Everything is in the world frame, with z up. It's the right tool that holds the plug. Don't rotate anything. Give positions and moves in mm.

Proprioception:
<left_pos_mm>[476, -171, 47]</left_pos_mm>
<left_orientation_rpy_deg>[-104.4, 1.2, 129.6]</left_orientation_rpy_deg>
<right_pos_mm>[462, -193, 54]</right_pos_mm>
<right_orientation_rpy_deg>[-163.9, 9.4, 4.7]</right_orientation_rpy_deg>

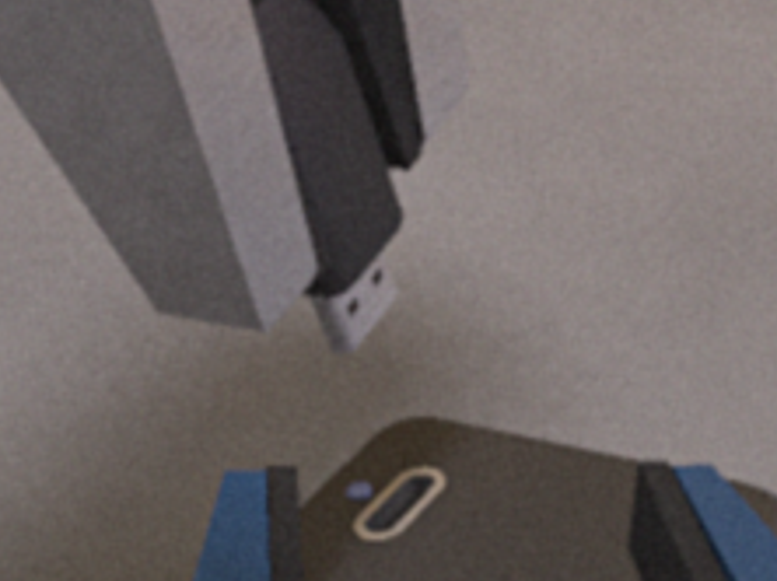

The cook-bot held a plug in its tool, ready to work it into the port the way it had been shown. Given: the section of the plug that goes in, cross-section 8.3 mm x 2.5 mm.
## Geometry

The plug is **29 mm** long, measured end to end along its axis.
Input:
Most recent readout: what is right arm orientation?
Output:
[-163.9, 9.4, 4.7]
